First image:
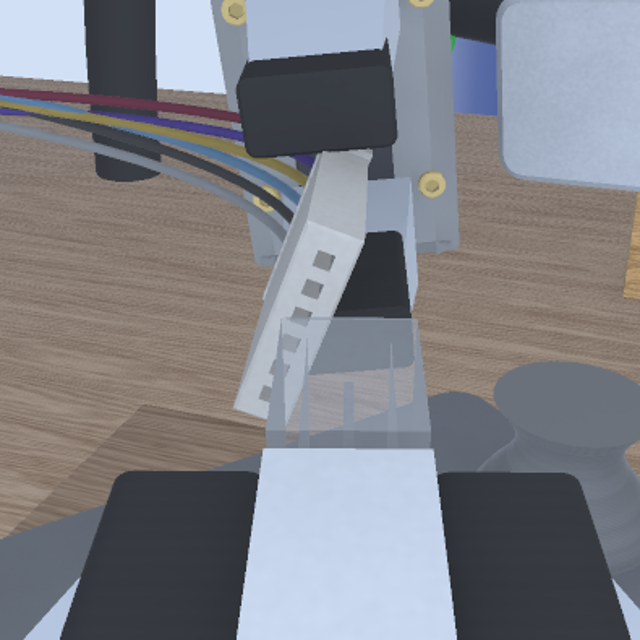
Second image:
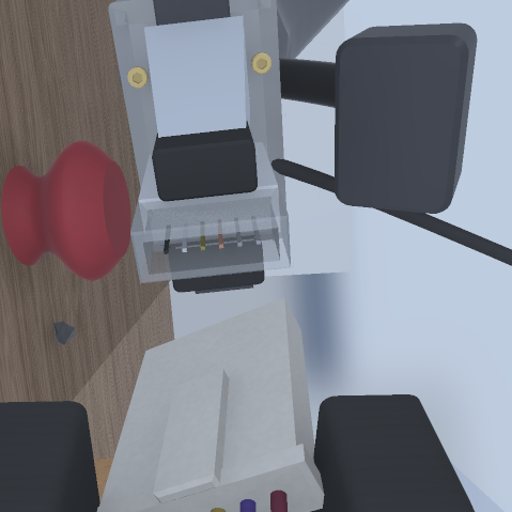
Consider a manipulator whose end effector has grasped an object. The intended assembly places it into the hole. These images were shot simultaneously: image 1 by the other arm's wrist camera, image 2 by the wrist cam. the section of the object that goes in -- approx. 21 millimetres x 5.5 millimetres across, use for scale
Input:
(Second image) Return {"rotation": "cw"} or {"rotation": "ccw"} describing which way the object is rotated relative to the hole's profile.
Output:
{"rotation": "ccw"}
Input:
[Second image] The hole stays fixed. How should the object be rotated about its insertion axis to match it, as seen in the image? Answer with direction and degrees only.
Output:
clockwise 21 degrees
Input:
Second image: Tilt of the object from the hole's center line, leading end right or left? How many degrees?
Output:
Right, 5°
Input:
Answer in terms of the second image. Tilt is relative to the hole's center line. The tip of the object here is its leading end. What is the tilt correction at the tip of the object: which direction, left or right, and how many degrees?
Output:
Left, 5°
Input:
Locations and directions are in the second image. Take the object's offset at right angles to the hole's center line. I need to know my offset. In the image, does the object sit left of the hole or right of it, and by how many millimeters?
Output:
Right of it, 0.7 mm
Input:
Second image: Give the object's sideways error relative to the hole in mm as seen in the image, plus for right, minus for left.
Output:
+0.7 mm
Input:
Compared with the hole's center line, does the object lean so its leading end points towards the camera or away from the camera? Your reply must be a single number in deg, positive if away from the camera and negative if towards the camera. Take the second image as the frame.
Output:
+1
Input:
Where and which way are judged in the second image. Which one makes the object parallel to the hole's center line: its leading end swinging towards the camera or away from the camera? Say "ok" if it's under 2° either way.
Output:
ok
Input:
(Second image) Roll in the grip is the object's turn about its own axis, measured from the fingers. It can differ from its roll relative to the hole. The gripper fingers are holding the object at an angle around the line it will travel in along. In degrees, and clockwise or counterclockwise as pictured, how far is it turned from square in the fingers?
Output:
27 degrees, counterclockwise
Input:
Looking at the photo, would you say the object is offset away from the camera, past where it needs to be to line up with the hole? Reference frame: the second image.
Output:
Yes
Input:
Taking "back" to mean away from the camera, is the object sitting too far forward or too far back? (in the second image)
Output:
too far back
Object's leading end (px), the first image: [295, 330]
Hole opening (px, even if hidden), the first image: [348, 454]
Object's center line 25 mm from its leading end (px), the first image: [314, 233]
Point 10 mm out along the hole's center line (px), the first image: [349, 376]
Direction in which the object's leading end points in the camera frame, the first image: [-0.02, 0.39, -0.92]
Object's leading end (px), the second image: [221, 339]
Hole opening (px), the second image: [212, 251]
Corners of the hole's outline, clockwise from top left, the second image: [142, 242], [278, 227], [280, 260], [148, 274]
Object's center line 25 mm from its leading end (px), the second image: [206, 486]
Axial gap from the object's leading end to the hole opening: 16.6 mm
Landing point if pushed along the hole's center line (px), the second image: [218, 278]
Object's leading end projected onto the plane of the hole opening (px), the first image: [282, 449]
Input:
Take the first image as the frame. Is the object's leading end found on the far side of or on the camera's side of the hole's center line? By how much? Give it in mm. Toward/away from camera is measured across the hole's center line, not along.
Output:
Camera's side, 0.1 mm
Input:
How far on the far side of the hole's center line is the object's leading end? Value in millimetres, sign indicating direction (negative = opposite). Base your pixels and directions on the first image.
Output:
-0.1
